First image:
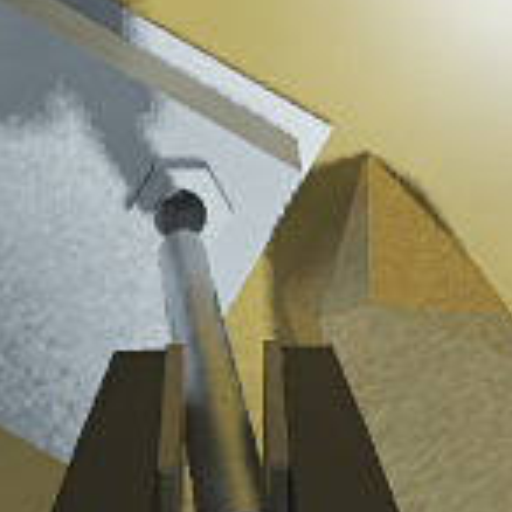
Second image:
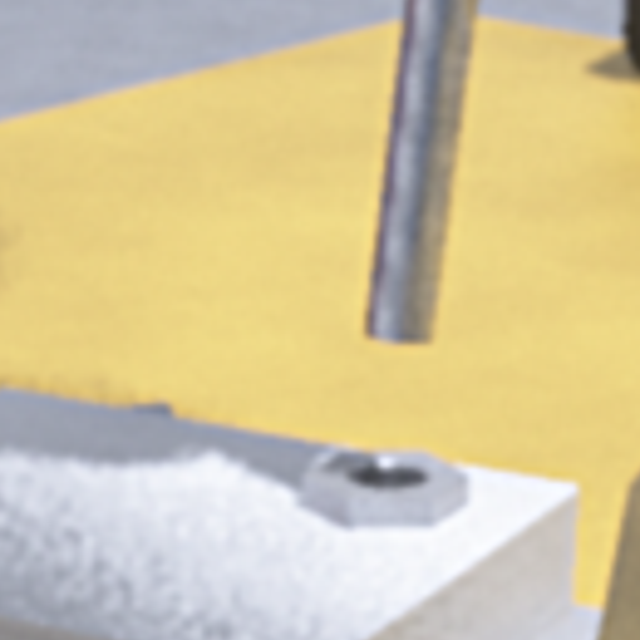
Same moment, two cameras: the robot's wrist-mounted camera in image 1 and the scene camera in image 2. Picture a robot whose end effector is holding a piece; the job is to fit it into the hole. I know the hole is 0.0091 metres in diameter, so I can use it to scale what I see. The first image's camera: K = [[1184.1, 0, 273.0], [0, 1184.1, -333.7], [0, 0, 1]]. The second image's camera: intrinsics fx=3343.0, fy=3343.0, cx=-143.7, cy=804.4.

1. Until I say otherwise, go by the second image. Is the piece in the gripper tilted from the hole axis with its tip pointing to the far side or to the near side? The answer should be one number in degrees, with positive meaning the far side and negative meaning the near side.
-7
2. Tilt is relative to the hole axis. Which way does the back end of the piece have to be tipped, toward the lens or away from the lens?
Toward the lens
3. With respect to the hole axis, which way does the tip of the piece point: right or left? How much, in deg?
left, 6 deg
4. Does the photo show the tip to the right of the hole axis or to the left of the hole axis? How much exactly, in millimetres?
right, 0.8 mm
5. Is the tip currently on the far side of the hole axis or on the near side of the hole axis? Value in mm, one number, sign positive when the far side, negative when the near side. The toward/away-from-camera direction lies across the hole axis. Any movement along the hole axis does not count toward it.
0.9
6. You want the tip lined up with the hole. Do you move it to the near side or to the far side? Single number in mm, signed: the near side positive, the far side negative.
0.9
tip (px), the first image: [181, 254]
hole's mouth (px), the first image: [179, 215]
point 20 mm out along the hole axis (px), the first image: [175, 272]
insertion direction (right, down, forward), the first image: [-0.04, 0.00, 1.00]
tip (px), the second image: [398, 337]
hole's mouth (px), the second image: [387, 474]
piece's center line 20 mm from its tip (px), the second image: [421, 159]
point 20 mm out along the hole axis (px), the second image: [391, 305]
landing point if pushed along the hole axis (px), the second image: [394, 472]
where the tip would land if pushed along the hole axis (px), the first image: [184, 211]
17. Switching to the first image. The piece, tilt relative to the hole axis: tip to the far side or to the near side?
far side
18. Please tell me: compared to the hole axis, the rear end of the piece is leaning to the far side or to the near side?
near side
